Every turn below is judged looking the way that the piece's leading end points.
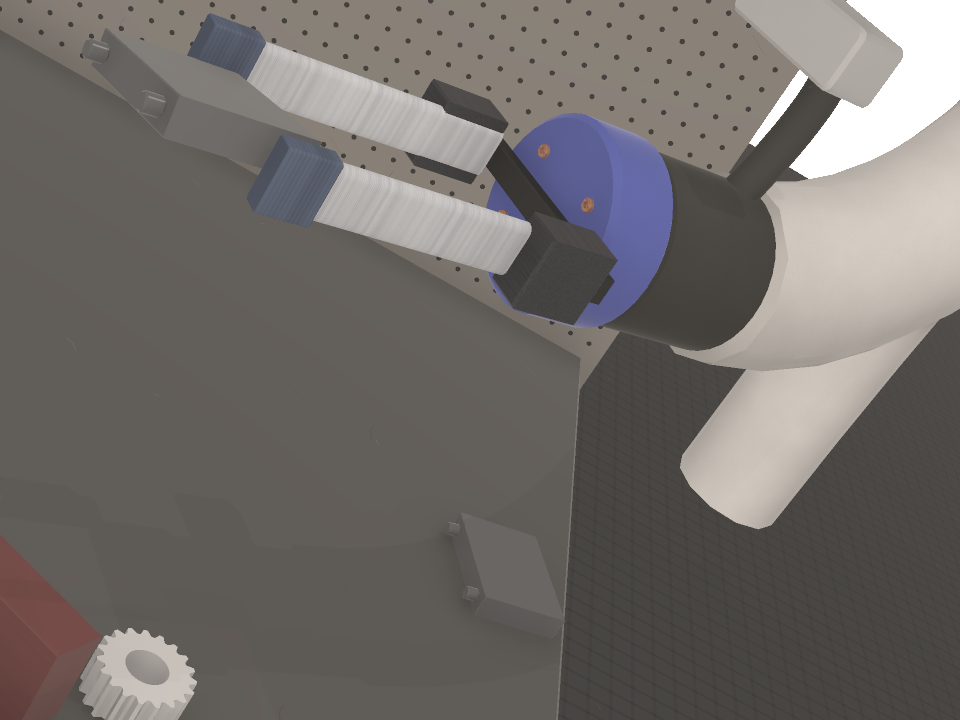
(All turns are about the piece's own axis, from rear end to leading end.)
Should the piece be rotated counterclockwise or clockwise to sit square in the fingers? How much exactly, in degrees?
counterclockwise, 12 degrees
